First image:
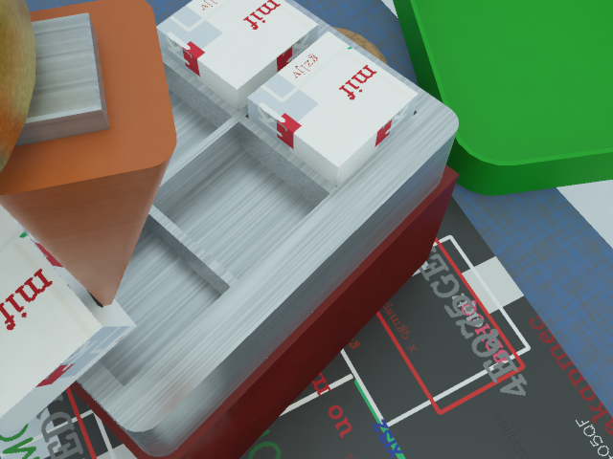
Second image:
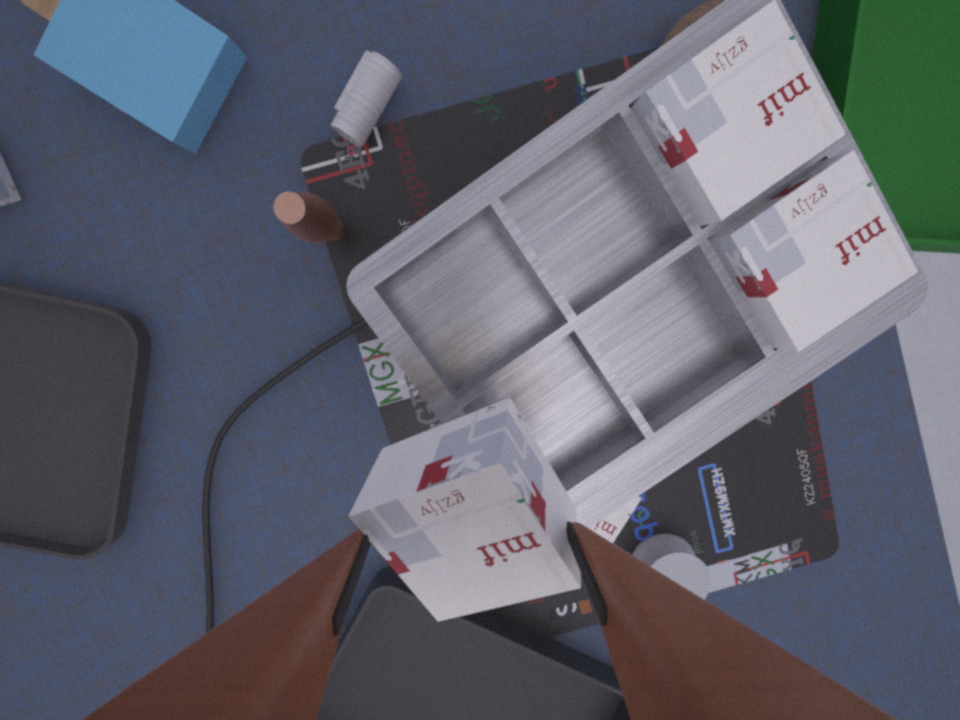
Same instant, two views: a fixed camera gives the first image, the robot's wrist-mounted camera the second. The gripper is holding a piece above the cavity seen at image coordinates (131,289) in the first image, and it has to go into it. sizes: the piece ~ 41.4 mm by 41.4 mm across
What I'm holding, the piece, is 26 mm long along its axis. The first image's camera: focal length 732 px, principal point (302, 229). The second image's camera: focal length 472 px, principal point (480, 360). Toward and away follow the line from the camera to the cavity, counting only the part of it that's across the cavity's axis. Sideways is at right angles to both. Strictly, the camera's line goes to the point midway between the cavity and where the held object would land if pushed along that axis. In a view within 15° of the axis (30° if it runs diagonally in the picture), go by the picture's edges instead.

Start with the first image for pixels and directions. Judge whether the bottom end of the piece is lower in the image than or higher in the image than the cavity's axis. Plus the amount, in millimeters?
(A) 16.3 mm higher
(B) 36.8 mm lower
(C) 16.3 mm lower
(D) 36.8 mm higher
C
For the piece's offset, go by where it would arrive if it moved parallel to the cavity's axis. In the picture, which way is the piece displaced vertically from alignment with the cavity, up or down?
Down
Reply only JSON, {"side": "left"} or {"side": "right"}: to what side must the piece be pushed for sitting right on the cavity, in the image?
{"side": "right"}
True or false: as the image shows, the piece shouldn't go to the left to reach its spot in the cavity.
True
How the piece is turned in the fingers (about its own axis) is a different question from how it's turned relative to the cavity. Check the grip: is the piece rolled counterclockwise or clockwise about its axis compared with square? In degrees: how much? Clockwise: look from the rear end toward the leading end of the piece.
counterclockwise, 29°
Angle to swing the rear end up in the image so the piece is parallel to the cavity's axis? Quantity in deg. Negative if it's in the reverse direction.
21
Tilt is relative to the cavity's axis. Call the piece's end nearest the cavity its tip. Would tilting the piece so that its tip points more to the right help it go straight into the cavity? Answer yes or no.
no
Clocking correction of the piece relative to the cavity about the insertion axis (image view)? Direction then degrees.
CCW 6 deg
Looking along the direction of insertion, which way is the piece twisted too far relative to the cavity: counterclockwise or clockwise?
clockwise
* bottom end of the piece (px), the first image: (34, 319)
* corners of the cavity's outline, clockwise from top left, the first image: (32, 292), (138, 204), (230, 286), (124, 386)
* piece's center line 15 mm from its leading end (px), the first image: (8, 319)
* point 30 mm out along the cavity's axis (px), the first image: (110, 245)
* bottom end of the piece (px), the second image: (479, 478)
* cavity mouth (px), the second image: (554, 423)
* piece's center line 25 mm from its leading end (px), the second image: (465, 548)
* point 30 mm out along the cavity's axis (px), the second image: (578, 455)
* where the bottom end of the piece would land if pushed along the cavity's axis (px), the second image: (477, 458)
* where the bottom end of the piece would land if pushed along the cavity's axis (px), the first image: (51, 339)
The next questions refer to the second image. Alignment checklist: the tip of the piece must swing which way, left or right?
left
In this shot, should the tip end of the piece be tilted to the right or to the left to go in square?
It should be tilted to the left.
